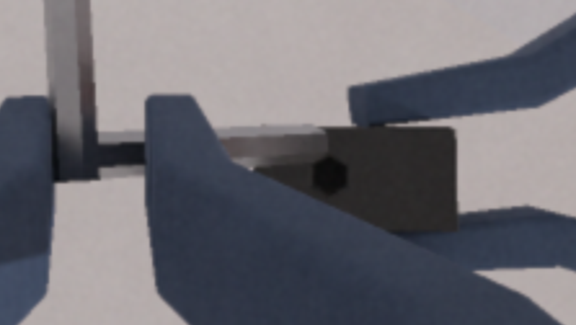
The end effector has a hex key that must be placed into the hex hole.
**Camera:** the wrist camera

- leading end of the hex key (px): (314, 143)
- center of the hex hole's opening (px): (329, 176)
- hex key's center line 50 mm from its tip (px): (103, 155)
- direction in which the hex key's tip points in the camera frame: [0.65, 0.04, 0.76]
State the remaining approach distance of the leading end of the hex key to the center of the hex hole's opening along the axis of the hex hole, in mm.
Hard to tell from nearly end-on: roughly 0 to 4 mm. A look from the side would help.
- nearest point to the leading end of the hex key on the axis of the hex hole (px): (329, 176)
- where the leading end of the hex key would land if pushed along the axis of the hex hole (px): (314, 142)
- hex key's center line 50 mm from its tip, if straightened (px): (300, 163)
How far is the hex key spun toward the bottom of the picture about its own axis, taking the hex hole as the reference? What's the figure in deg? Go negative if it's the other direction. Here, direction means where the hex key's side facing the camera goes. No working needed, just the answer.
-4
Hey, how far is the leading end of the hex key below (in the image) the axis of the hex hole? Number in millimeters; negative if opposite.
-5.1
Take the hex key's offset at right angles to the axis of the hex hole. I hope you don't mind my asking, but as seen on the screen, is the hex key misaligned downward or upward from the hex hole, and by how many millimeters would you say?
Upward, 5.1 mm
